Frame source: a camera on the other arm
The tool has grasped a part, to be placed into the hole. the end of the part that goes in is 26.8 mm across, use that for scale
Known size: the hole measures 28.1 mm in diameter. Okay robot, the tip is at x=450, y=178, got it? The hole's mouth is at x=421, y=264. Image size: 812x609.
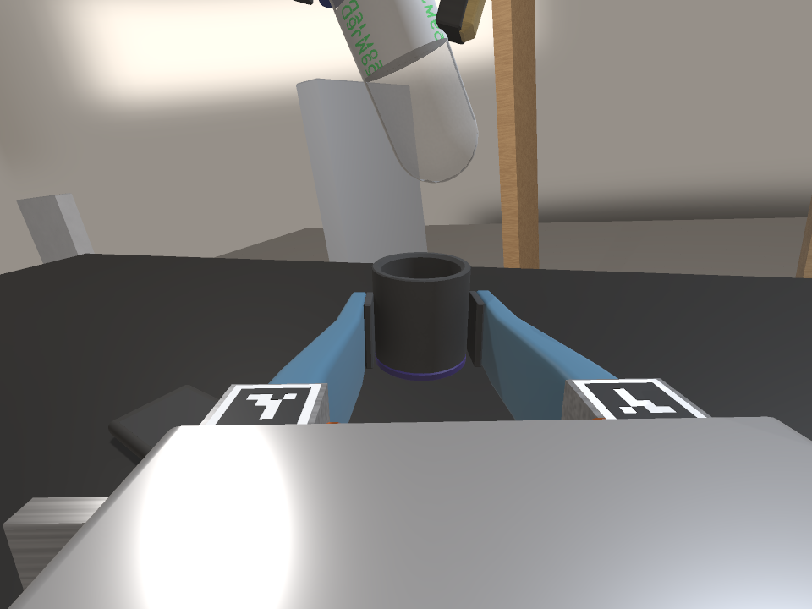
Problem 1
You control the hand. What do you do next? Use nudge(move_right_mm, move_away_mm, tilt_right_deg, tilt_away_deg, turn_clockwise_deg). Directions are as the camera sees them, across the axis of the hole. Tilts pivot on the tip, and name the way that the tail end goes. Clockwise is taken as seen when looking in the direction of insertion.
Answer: nudge(-9.1, 0.8, 23, 2, 0)
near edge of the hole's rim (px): x=419, y=277
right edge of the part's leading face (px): x=457, y=175
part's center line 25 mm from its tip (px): x=419, y=100
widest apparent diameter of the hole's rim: 80 px
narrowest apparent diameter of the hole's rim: 23 px
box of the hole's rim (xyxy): [381, 254, 461, 277]
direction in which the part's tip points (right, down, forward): [0.40, 0.85, 0.35]
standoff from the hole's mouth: 29.2 mm
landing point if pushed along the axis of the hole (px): x=447, y=265
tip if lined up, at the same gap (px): x=421, y=178
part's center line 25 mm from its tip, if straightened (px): x=453, y=92
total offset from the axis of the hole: 9.2 mm
